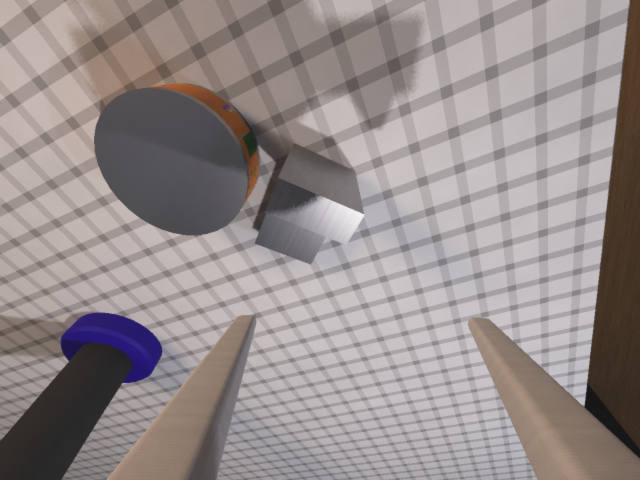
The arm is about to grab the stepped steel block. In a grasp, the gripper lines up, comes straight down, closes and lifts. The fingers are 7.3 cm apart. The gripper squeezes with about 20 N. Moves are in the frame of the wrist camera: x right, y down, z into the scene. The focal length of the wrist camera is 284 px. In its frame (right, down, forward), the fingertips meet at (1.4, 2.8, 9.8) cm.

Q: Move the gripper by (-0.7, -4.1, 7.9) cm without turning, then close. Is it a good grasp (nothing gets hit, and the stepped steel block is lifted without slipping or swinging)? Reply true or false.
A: false

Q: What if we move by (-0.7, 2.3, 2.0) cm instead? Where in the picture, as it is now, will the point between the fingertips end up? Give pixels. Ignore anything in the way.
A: (337, 361)

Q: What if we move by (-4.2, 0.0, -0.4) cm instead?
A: (236, 323)

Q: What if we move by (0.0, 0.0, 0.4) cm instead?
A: (359, 316)

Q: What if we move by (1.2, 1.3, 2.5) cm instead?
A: (379, 334)
